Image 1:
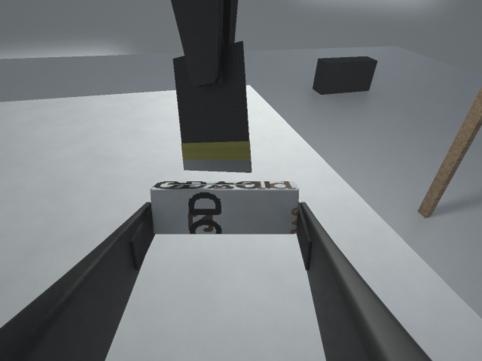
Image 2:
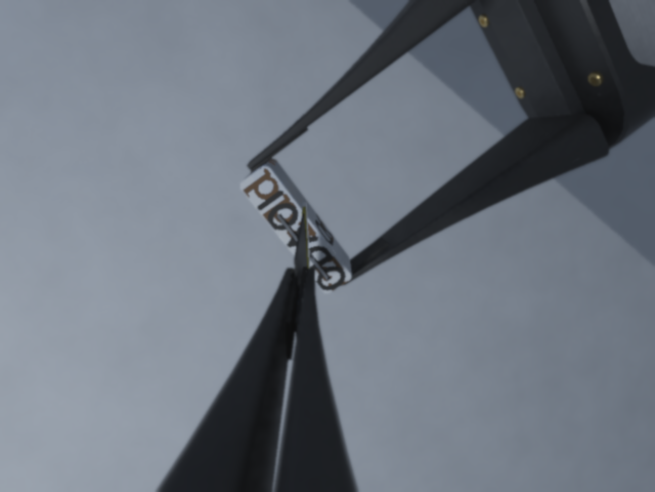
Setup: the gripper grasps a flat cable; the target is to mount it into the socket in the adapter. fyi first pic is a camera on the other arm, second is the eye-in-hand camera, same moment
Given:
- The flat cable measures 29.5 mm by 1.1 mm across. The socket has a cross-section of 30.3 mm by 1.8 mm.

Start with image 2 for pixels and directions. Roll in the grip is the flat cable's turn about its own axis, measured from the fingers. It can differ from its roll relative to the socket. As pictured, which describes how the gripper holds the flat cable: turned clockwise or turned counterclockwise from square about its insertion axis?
It's held turned counterclockwise from square.

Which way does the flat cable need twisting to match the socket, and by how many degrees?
Counterclockwise, 34°

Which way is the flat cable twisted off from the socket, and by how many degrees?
Clockwise, 34°

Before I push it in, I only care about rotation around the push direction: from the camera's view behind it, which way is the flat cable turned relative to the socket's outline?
Clockwise

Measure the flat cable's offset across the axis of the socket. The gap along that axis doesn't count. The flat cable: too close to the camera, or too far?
Too close

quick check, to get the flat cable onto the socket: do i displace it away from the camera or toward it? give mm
away from the camera, 4.1 mm

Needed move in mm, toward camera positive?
-4.1 mm

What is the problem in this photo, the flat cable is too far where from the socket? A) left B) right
B

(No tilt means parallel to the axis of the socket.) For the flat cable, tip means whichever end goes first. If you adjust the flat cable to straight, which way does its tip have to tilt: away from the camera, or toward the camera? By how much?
Away from the camera, 5 degrees
